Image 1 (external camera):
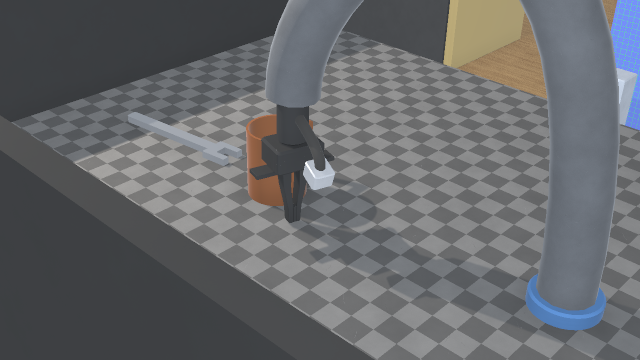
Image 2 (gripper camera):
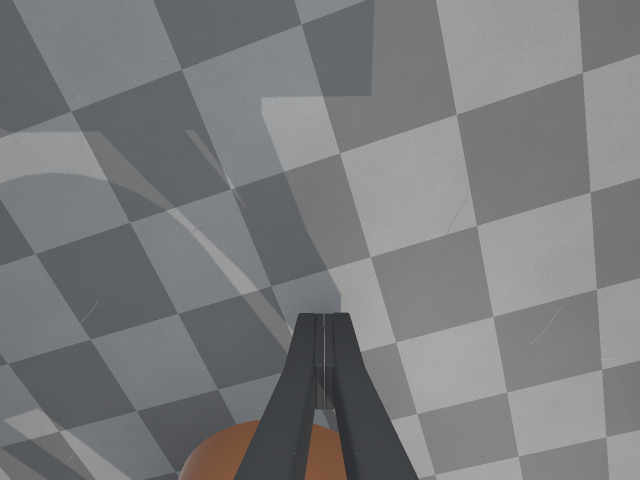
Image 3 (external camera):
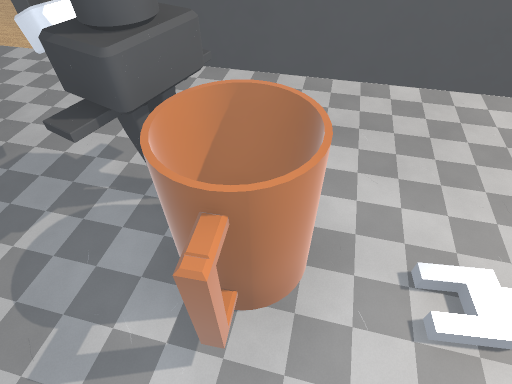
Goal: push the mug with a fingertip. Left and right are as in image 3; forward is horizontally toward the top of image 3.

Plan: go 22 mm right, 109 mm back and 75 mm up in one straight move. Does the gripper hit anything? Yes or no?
Yes
